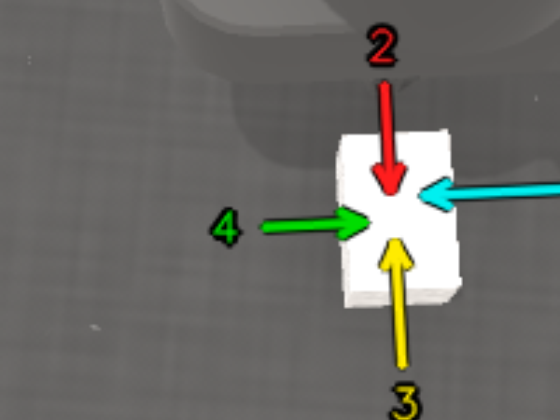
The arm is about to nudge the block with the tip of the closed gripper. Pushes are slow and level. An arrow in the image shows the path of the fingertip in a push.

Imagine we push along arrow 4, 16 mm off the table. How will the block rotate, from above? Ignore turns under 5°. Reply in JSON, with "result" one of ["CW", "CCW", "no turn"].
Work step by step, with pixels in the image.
The push goes from (265, 227) to (363, 222).
In the image, it goes mostly right.
The center of mass is at (395, 220).
The push's line passes through the center of mass.
Pushing right, through the center of mass, slides it with almost no turn.
Answer: {"result": "no turn"}
